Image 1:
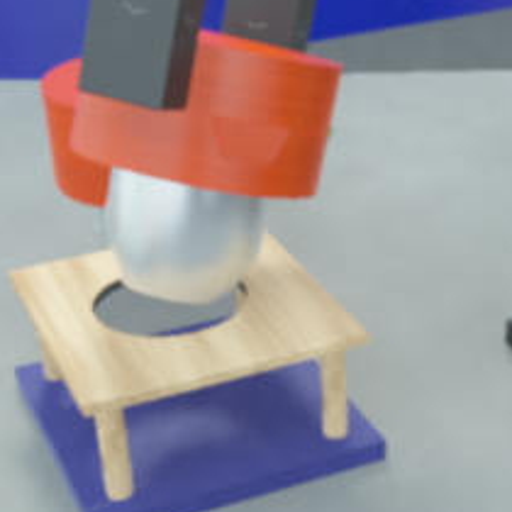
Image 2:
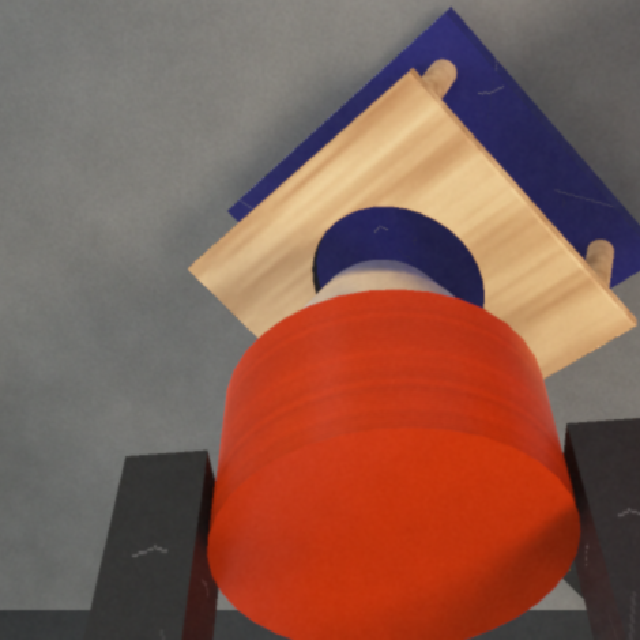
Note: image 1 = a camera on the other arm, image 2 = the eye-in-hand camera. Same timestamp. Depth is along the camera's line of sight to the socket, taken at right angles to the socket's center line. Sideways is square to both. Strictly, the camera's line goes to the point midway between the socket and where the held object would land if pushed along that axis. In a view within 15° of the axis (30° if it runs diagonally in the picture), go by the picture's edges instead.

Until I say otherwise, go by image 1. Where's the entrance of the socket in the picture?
(170, 299)
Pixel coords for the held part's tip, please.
(173, 288)
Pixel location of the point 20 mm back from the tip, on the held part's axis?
(191, 190)
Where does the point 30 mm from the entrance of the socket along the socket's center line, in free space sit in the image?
(154, 161)
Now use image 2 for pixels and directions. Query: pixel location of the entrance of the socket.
(396, 287)
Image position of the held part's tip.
(379, 307)
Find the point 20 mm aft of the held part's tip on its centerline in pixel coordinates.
(385, 390)
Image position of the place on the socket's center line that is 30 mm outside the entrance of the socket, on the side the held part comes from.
(342, 389)
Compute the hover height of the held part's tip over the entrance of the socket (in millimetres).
3.8
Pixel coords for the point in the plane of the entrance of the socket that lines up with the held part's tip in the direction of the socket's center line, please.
(385, 296)
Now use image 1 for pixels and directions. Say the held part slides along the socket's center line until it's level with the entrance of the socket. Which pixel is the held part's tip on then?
(175, 305)
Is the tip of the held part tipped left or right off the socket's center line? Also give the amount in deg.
16° left
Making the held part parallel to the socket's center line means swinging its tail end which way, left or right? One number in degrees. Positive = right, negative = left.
-16
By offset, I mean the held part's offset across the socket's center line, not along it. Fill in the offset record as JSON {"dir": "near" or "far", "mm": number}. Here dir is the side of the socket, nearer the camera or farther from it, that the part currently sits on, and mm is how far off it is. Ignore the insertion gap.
{"dir": "near", "mm": 2.8}
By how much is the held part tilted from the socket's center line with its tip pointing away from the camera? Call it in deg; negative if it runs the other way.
-13
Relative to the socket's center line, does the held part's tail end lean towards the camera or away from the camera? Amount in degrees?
13° away
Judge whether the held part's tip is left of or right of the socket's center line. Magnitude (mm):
1.0 mm right
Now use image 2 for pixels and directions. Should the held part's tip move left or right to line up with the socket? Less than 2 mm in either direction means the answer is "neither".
neither
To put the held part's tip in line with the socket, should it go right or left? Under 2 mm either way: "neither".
neither
